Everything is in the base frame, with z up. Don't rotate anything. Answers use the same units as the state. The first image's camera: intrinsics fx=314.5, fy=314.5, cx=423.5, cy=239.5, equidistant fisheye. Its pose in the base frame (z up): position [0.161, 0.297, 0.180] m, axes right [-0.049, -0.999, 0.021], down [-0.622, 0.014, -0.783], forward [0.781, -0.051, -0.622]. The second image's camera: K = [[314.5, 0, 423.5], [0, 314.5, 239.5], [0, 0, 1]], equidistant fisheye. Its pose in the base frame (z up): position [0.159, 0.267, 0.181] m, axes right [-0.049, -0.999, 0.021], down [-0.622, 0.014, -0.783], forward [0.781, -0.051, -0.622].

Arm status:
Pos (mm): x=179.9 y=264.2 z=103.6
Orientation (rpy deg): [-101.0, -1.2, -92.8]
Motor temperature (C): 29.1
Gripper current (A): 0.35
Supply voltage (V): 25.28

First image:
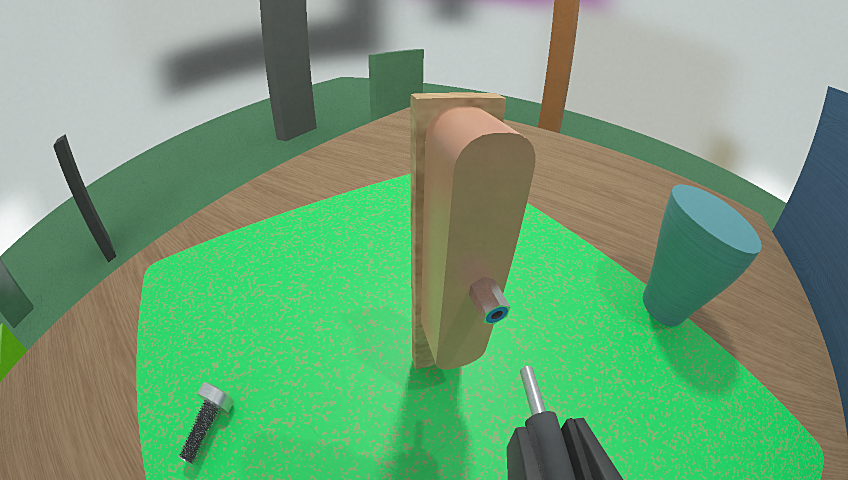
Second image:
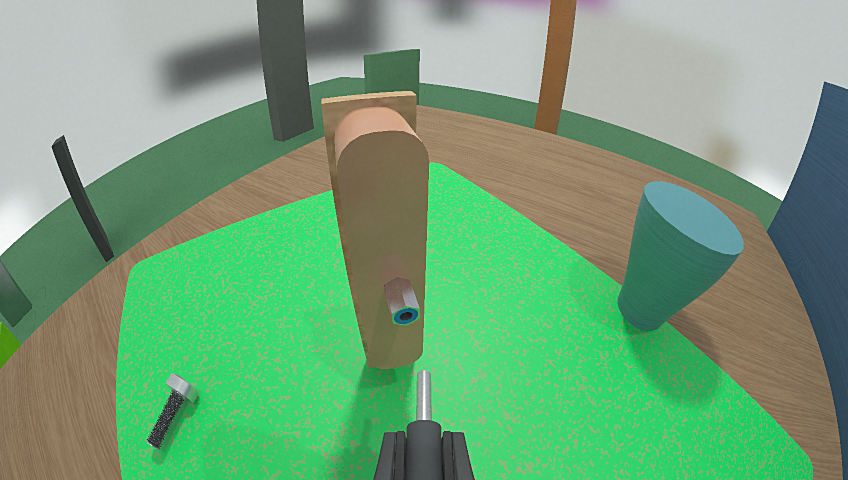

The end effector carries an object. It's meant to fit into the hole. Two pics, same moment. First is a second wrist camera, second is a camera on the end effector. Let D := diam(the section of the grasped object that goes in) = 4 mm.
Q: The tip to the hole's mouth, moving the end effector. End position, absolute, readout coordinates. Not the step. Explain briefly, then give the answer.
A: Now at x=179.9 y=264.2 z=103.6
Move by x=20.9 y=4.8 z=0.0
x: 179.9 + 20.9 = 200.8
y: 264.2 + 4.8 = 269.0
z: 103.6 + 0.0 = 103.6
So: x=200.8 y=269.0 z=103.6
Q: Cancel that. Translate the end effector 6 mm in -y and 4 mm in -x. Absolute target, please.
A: x=175.9 y=258.2 z=103.6
